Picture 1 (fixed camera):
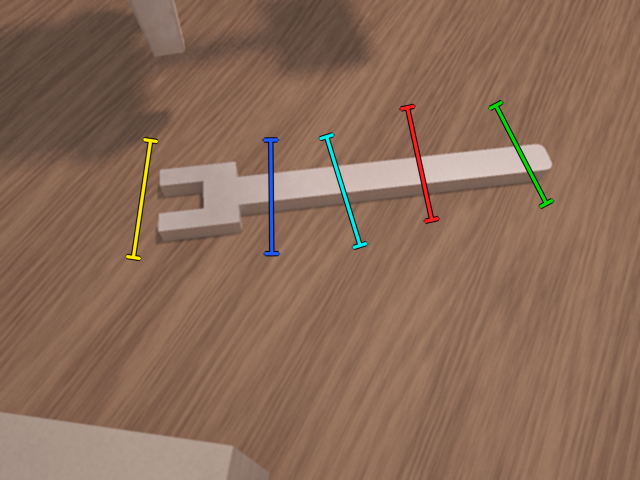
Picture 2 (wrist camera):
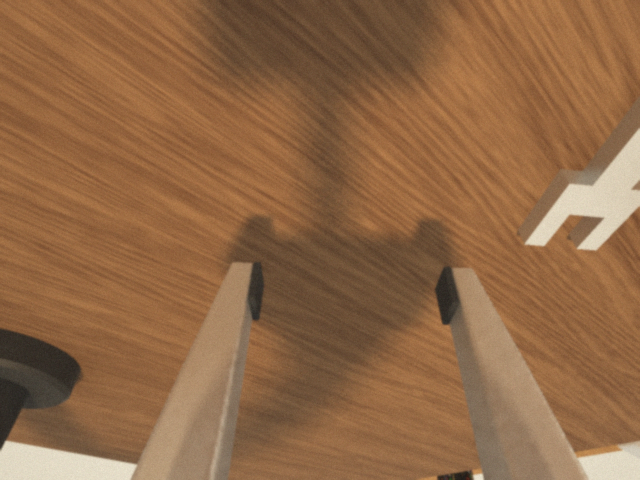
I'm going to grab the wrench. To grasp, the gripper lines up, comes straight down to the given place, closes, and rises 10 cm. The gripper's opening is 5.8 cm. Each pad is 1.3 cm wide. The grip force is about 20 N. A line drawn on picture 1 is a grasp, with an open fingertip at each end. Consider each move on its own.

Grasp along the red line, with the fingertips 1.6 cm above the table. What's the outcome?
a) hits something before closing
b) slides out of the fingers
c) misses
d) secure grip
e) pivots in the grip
c

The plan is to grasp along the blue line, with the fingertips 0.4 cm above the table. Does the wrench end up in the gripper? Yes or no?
Yes

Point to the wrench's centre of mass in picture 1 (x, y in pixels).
(340, 184)

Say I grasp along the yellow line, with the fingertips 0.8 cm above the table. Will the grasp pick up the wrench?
No
